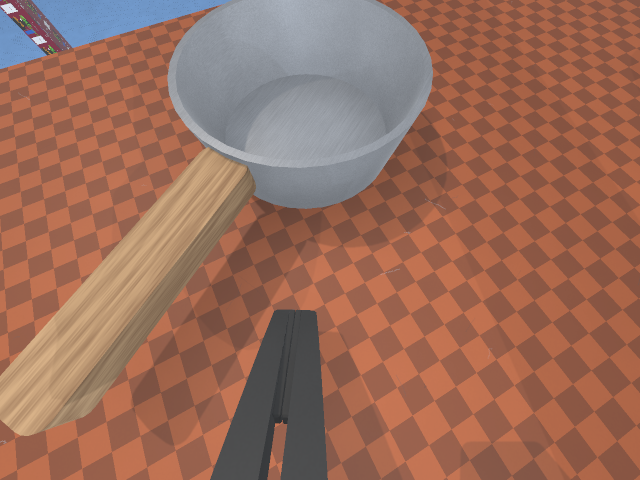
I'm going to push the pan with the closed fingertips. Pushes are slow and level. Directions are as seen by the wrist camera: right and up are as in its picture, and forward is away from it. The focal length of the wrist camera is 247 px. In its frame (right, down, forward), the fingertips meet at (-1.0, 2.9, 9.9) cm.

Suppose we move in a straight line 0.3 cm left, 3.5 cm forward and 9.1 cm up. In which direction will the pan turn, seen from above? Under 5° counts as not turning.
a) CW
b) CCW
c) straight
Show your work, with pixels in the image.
The push goes from (295, 313) to (295, 125).
In the image, it goes mostly up.
The center of mass is at (297, 121). Projected to the push's height, it's at (296, 117).
The push's line passes through the center of mass.
Pushing up, through the center of mass, slides it with almost no turn.
Answer: c

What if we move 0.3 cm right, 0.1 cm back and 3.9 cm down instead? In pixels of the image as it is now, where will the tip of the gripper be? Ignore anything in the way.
(301, 412)

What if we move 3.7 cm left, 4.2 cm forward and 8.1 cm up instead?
(238, 149)

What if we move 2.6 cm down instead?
(295, 378)
